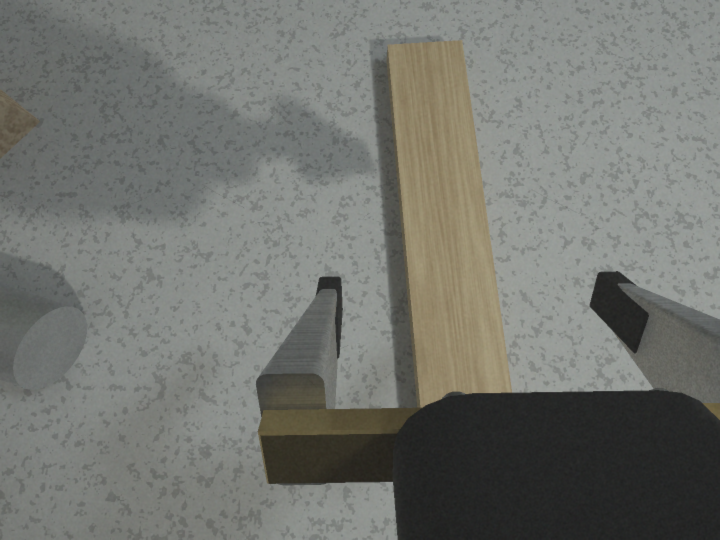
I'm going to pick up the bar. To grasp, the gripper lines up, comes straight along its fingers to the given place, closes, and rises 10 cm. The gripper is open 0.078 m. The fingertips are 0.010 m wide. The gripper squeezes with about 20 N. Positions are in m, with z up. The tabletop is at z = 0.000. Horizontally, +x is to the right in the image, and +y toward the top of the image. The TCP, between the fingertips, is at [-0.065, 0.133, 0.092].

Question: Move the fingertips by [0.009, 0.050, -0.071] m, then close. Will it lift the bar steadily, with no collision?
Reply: No

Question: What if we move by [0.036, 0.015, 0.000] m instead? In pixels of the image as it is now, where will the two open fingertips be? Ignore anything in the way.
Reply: [454, 249] and [700, 244]

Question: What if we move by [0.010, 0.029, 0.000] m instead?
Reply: [374, 206] and [612, 201]
